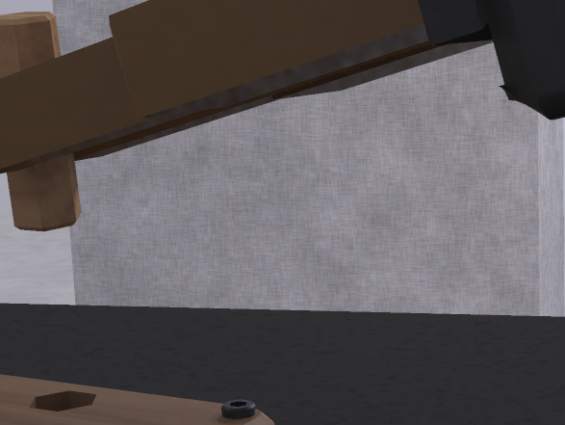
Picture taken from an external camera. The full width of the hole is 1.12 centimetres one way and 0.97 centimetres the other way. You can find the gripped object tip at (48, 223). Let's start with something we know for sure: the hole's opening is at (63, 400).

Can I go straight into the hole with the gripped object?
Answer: No. Tilt the gripped object's back end 3° to the right and 4° away from the viewer, pivoting on its tip. Then guide it straight in.
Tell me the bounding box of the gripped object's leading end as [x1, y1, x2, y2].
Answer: [21, 216, 76, 231]
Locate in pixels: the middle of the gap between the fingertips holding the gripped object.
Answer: (23, 131)
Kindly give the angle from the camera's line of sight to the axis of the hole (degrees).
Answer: 74°
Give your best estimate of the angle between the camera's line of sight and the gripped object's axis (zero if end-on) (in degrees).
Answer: 76°
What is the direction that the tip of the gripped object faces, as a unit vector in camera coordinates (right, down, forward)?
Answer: [0.07, 0.95, 0.29]
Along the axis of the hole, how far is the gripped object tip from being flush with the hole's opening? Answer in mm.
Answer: 28.4 mm
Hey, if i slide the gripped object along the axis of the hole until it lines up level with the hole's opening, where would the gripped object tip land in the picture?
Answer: (62, 400)
